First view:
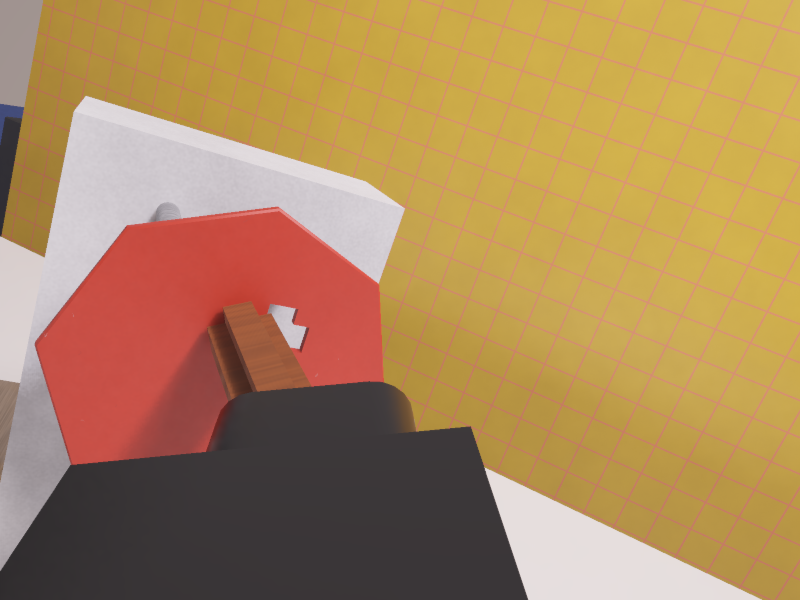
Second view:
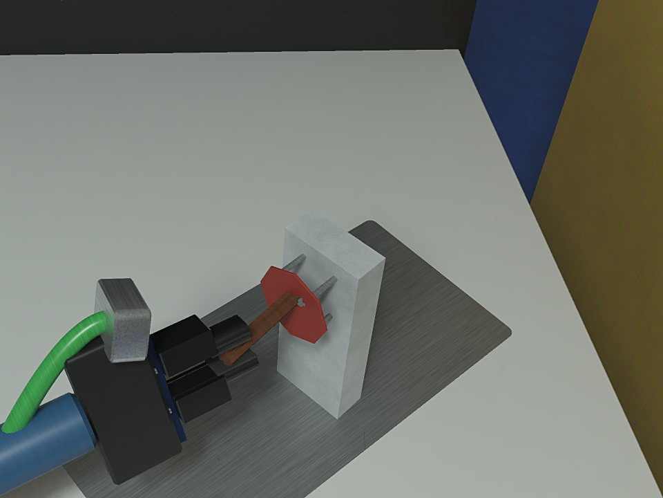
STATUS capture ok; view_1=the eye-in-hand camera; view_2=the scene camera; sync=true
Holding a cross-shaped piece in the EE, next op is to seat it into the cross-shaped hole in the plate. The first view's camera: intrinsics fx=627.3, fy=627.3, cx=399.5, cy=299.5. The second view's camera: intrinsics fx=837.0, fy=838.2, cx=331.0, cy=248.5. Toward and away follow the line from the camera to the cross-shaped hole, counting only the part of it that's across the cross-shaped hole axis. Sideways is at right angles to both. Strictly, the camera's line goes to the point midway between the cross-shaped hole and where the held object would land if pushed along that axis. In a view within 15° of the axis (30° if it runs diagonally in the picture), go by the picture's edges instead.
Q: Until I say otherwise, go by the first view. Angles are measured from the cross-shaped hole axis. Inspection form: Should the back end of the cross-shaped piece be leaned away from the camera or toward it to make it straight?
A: The back end should be leaned 3° toward the camera.
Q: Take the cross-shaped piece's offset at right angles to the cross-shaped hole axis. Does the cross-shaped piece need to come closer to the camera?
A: No.
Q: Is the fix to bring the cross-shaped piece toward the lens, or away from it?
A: Away from the lens, 4 mm.
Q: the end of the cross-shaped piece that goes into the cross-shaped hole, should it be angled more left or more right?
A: right
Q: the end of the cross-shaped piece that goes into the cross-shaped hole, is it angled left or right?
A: left
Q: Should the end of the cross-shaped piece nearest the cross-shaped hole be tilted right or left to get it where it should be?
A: right
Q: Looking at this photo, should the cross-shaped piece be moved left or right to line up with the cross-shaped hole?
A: It should be moved right.
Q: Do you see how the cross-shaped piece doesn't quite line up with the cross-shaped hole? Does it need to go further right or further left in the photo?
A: It needs to go further right.
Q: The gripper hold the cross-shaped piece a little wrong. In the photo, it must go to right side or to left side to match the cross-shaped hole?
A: Right side
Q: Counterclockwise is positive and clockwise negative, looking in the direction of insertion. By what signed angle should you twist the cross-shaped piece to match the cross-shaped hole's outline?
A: -23°
